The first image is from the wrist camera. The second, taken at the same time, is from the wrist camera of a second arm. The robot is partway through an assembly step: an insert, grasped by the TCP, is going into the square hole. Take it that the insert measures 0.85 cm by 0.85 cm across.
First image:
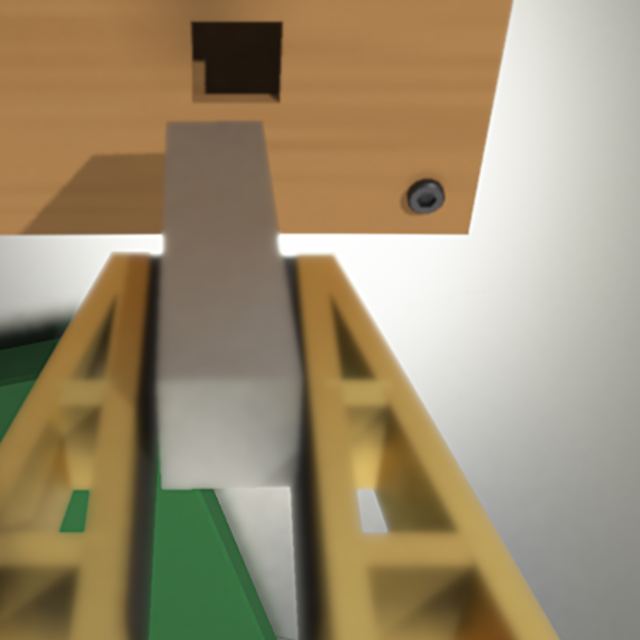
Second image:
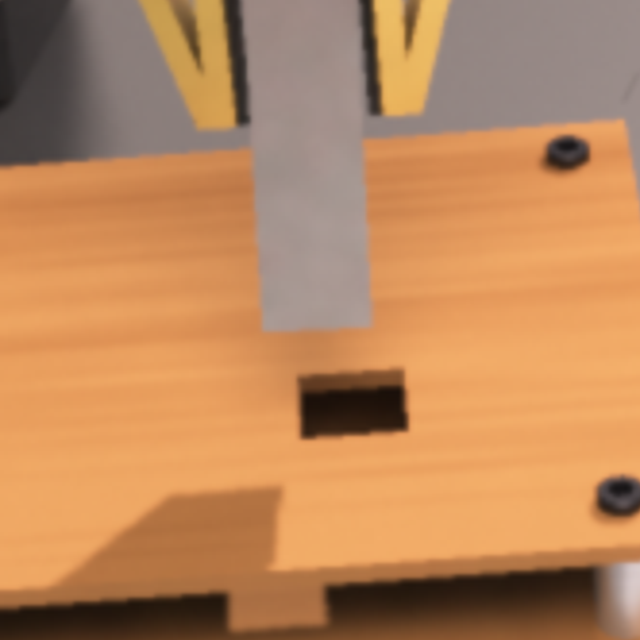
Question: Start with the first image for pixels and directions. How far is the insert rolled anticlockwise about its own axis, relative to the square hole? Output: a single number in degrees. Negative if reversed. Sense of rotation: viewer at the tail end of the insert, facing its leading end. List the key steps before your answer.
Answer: Across its leading end, its midline runs from x=167, y=165 to x=261, y=164
Matched to the square hole, that would run from x=167, y=165 to x=261, y=164
So it's rolled about 0°
So: 0

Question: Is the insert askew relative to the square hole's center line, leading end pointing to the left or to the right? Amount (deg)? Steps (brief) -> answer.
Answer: Leading end at x=214, y=165
30 mm back along its center line: x=225, y=354
If it were straight, that would be at x=212, y=402
The difference has a component of 13.3 px to the right
At about 14.4 px/mm, that's 13.3 / 14.4 = 0.9 mm
Its tail end leans asin(0.9 / 30) = 2° that way, so its leading end points to the left
So: left, 2°

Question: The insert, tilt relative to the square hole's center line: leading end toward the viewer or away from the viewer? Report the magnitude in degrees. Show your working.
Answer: If it were straight, the insert would be seen about 34° from end-on
It's seen about 25° from end-on
Its tail end leans 34 - 25 = 9° toward the viewer, so its leading end points away from the viewer
So: away, 9°

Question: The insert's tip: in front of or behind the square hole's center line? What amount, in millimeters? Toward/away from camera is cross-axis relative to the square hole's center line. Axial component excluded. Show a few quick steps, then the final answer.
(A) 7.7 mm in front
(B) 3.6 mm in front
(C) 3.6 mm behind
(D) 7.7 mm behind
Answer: The first image: leading end at x=214, y=165, square hole at x=236, y=63
The second image: leading end at x=316, y=305, square hole at x=352, y=403
Let g be the gap along the axis, d the offset away from the first image's camera, and s the offset to the right in the first image
s ≈ -2.1 mm
In the first image it looks 9.0 mm out along the axis: 0.48 g + 0.88 d + 0.02 s = 9.0
In the second image it looks 7.8 mm out along the axis: 0.81 g - 0.58 d - 0.01 s = 7.8
Solving: g = 12.2 mm, d = 3.6 mm
So: C

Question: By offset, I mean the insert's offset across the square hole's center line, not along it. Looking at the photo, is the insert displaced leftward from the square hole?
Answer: Yes

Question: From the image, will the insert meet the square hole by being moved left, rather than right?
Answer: No
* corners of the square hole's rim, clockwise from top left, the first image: x=190, y=21, x=283, y=21, x=280, y=103, x=192, y=103
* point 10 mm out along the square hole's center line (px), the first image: x=237, y=117
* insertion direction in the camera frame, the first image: [0.00, -0.67, 0.74]
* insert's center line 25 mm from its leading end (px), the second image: x=300, y=10
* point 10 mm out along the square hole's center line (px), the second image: x=343, y=300
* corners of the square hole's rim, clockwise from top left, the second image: x=297, y=375, x=404, y=368, x=409, y=431, x=299, y=439
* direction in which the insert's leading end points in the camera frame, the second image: [0.06, 0.95, 0.32]
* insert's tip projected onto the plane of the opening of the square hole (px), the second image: x=328, y=432
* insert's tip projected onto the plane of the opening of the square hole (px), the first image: x=215, y=96
